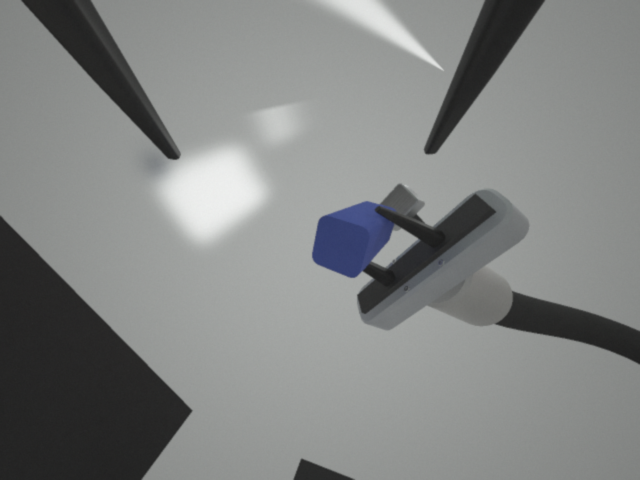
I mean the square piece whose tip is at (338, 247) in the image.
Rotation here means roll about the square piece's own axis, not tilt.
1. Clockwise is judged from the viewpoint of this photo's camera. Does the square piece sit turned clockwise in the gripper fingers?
No
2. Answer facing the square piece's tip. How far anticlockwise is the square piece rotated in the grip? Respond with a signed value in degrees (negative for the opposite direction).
28
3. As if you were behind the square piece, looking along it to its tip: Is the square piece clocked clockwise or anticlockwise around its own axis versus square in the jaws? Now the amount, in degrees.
28° clockwise
